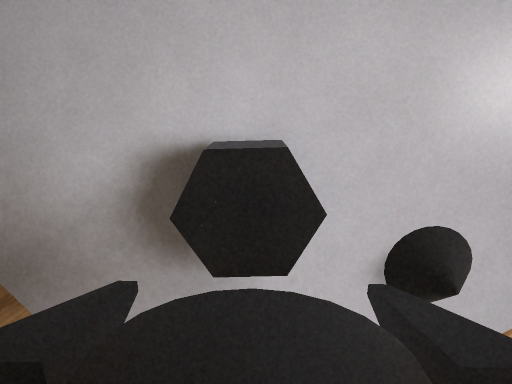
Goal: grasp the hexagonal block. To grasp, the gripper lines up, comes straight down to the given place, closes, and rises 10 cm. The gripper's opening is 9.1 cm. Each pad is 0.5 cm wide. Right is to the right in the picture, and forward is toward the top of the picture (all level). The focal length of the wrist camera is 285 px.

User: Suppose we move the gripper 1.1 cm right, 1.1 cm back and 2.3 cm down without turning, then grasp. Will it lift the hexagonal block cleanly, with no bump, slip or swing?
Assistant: No.

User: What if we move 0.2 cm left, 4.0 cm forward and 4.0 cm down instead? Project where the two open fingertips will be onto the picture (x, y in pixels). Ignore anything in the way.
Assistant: (156, 166) and (341, 169)

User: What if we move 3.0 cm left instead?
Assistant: (61, 285) and (292, 289)

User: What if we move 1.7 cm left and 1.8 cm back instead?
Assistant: (101, 324) and (321, 327)
